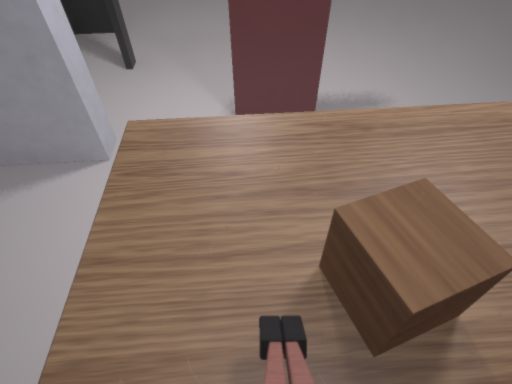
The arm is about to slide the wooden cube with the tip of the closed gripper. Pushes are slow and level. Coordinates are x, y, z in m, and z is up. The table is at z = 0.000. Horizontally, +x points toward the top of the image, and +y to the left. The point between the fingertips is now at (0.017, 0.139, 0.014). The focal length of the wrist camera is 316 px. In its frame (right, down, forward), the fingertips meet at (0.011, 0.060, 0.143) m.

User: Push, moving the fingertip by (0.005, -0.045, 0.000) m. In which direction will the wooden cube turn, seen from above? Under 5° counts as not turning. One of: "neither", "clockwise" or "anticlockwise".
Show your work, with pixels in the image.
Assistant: The push goes from (280, 324) to (376, 312).
In the image, it goes mostly right.
The center of mass is at (400, 265). Projected to the push's height, it's at (392, 277).
The push's line passes below the center of mass.
Pushing right, below the center of mass, turns it counterclockwise.
Answer: anticlockwise

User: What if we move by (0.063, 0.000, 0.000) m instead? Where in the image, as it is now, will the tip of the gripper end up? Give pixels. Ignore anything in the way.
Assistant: (274, 215)
